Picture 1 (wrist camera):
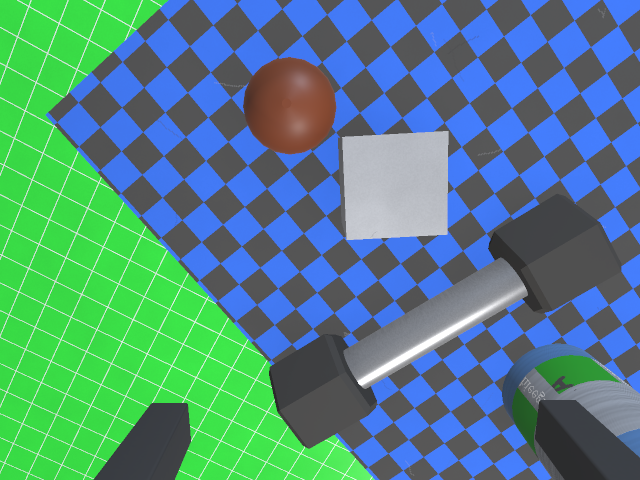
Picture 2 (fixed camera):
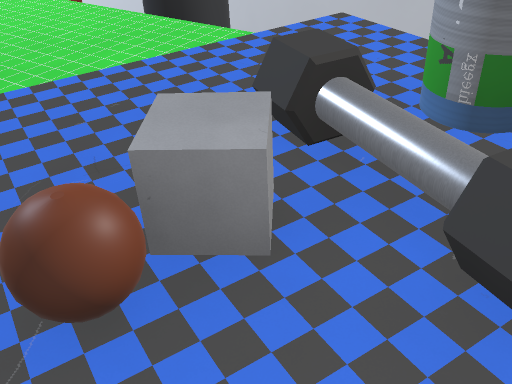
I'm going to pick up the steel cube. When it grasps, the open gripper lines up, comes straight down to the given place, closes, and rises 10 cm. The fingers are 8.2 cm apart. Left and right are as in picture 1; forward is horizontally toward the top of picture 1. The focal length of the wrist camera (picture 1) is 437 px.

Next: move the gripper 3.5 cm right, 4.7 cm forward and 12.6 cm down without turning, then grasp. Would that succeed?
Yes

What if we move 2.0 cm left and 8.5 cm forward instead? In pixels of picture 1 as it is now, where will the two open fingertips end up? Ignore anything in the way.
[58, 31] and [484, 28]
